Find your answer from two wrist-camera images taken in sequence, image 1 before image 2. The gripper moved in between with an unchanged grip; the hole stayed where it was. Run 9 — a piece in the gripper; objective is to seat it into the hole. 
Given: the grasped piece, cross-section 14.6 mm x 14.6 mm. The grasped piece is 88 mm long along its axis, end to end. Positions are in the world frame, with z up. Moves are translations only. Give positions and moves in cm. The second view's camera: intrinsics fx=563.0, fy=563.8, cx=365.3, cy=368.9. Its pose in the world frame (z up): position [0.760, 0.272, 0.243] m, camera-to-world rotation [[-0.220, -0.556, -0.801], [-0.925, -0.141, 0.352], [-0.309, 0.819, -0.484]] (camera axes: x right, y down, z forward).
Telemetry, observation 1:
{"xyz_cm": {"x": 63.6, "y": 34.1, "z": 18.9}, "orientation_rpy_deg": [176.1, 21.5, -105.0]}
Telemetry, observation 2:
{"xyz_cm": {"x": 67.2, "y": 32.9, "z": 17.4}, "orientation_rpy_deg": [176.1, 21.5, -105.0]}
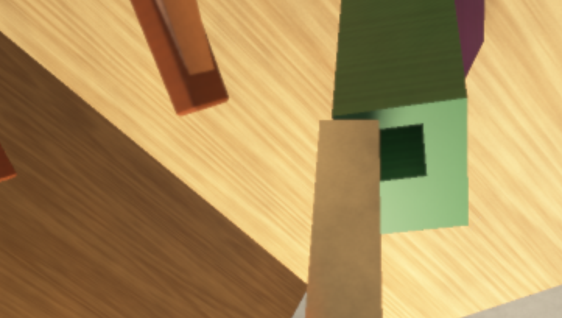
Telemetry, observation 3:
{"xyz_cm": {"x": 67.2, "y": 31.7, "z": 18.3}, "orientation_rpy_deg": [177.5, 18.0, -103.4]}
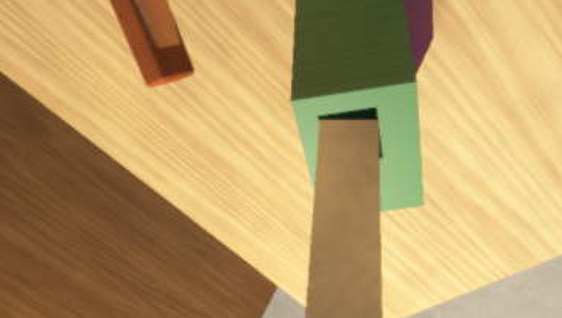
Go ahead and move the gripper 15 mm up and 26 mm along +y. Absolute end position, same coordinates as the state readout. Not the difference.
{"x": 67.2, "y": 34.3, "z": 19.8}

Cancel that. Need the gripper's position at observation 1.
{"x": 63.6, "y": 34.1, "z": 18.9}

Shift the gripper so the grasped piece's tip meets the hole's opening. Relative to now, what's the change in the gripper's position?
{"x": -0.9, "y": 0.7, "z": -1.6}
